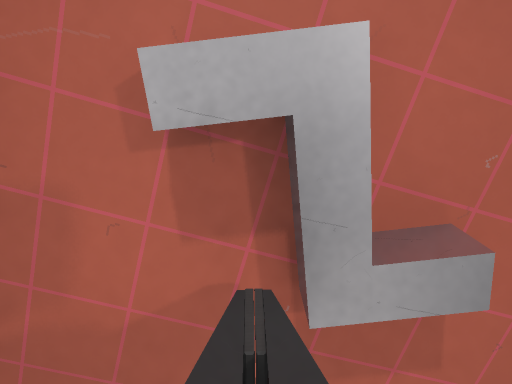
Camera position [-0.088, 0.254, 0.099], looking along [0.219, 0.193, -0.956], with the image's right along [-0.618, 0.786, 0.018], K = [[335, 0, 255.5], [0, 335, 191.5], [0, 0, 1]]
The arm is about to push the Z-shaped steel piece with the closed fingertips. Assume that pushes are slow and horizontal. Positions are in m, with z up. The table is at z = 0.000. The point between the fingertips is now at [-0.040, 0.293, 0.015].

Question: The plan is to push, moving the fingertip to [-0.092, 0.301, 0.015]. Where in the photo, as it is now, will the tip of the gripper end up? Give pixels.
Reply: [397, 189]

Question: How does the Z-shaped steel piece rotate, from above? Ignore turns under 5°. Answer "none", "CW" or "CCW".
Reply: CCW
